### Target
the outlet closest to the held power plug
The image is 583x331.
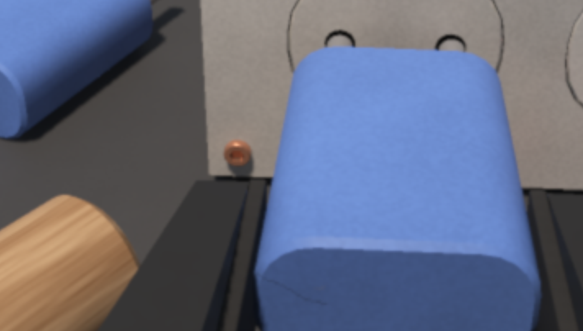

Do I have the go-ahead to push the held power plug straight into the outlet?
Yes. It's lined up and straight, so guide it straight in.
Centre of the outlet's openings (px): (395, 45)
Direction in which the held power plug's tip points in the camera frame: [0.03, -0.41, 0.91]
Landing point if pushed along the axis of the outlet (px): (395, 43)
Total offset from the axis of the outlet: 0.5 mm
